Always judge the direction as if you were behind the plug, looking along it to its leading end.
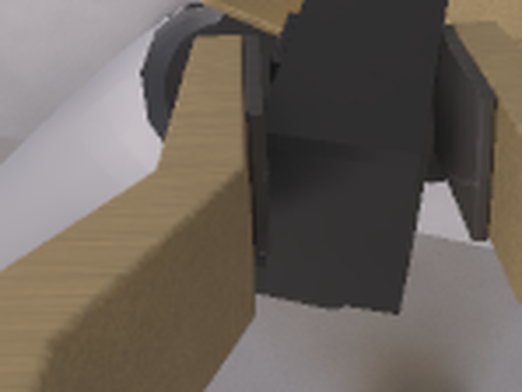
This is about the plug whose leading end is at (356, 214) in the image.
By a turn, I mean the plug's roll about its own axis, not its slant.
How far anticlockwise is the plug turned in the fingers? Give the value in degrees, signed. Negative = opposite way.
-17
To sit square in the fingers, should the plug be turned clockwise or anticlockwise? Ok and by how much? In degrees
17° anticlockwise
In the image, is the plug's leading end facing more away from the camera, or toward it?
away
